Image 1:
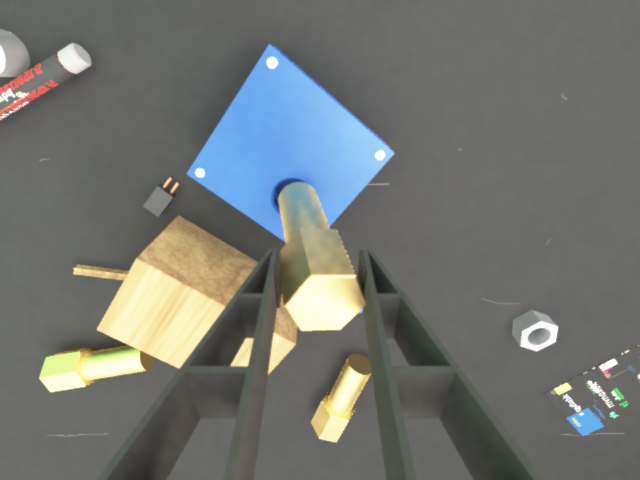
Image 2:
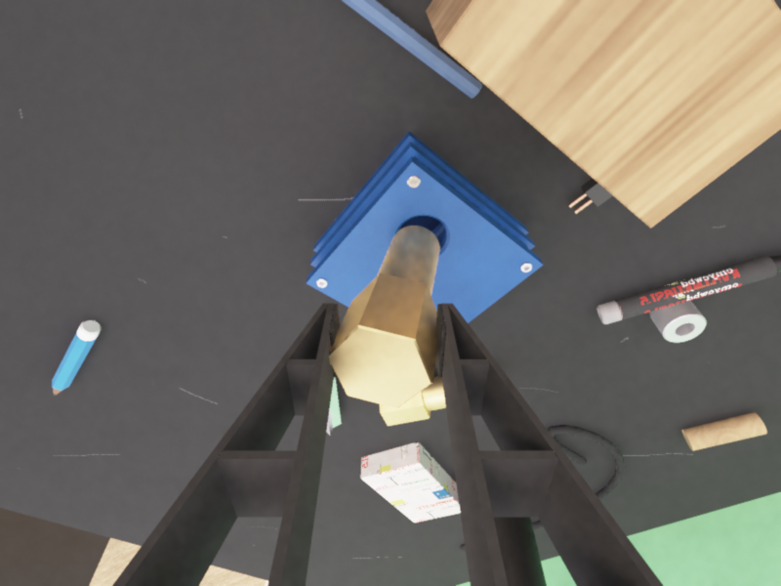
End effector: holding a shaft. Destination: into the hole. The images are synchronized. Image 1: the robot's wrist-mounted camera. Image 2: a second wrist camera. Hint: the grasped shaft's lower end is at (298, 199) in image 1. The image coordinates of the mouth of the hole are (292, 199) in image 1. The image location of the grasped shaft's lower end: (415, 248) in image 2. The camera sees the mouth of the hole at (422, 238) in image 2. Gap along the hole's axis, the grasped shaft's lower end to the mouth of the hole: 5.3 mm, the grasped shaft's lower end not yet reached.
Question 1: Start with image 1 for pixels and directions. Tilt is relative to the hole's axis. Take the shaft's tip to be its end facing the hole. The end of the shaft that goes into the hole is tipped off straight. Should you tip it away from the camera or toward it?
away

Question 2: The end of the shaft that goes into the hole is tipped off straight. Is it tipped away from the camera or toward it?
toward

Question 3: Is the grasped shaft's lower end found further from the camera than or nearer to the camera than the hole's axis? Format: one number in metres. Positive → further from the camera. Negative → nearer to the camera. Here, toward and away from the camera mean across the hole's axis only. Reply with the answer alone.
-0.0021

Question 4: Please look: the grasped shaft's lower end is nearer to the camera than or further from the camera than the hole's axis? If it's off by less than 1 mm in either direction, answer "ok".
nearer

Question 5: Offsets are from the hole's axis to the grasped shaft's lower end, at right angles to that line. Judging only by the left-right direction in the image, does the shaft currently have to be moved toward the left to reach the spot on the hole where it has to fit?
Yes

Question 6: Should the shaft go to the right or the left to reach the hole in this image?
The left

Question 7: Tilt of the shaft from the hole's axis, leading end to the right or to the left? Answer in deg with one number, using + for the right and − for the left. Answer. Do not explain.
-12.1

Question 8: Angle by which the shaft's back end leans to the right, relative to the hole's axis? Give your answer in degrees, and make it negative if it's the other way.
12.1
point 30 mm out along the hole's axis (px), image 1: (288, 220)
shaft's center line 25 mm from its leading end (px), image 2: (406, 276)
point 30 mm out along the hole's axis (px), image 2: (426, 282)
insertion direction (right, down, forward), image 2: [0.00, -0.65, 0.76]
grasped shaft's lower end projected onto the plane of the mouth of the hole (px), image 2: (414, 241)
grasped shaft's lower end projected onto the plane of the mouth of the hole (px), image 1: (298, 196)
